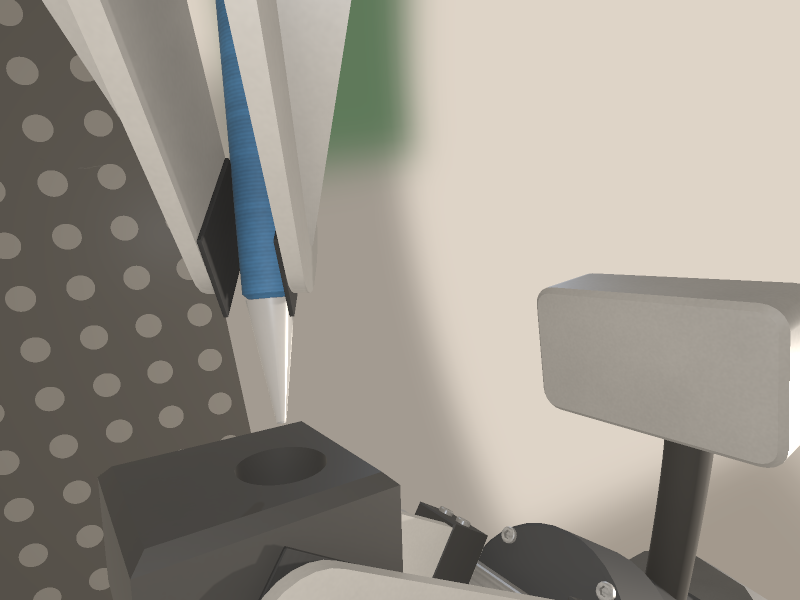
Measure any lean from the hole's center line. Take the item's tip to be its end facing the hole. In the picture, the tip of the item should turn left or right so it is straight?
left
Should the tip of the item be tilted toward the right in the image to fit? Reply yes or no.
no
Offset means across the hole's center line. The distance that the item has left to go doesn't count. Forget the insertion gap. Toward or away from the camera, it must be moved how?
Away from the camera
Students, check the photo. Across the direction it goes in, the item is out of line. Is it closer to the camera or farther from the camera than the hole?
Closer
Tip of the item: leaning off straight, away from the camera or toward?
Toward
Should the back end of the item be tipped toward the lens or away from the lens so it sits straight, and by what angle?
Toward the lens, 7°
